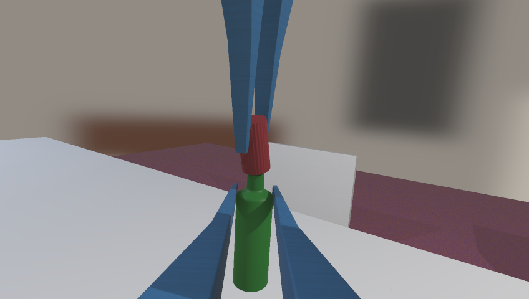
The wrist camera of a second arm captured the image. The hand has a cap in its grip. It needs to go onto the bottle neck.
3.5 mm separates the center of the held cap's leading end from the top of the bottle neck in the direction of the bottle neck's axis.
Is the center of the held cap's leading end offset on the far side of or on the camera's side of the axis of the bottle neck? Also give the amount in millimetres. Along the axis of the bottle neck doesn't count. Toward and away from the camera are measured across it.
Unclear from this view: somewhere between 8.0 mm to the camera's side and 2.0 mm to the far side. I'd look again from closer, or from another side.
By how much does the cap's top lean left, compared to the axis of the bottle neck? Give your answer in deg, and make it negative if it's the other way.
8
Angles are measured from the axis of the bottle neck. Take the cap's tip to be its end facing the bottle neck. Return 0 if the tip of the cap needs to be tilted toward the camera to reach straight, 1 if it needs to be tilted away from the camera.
0
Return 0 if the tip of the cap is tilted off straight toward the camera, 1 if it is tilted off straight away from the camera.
1
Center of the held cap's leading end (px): (256, 168)
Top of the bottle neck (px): (255, 173)
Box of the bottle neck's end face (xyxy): [247, 171, 264, 175]
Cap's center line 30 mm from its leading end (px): (251, 121)
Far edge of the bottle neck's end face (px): (256, 171)
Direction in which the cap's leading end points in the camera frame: [0.09, 0.90, 0.42]
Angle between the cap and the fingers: 16°
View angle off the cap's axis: 62°
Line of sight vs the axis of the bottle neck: 74°
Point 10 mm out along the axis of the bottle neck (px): (256, 157)
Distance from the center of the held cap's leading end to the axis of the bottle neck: 0.4 mm
